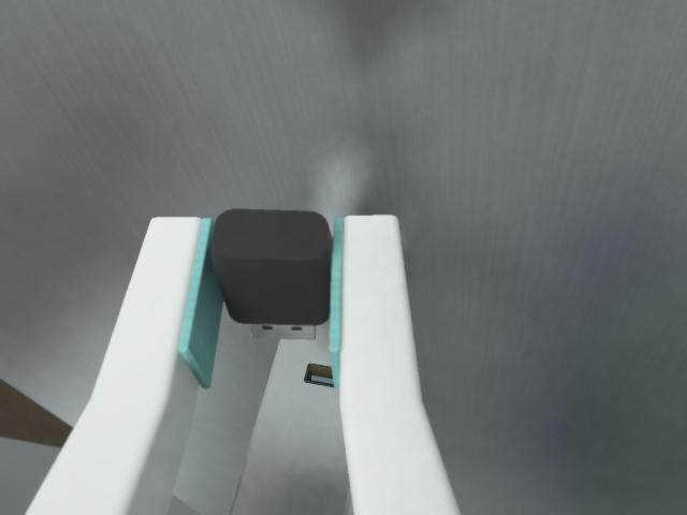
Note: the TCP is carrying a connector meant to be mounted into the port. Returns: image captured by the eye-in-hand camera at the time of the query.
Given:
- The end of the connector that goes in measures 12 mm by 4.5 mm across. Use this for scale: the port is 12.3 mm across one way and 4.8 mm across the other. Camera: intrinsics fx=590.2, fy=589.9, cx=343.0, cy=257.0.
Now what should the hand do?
Tilt the connector's rear end 2.9° left and 5.9° to the far side, pivoting on its tip. Twist it 10.6° clockwise, as seen from its rear end. Shift the connector 0.77 cm right and 0.98 cm to the far side. Then guide it straight in.
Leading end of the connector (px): [284, 328]
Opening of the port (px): [329, 376]
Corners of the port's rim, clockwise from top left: [309, 364], [353, 372], [349, 388], [305, 380]
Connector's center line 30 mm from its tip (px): [273, 250]
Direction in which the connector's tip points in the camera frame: [-0.03, 0.49, 0.87]
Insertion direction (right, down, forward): [0.04, 0.56, 0.83]
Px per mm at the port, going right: 3.7
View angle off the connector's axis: 22.5°
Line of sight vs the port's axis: 23.2°
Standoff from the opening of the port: 4.97 cm
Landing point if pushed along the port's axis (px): [307, 417]
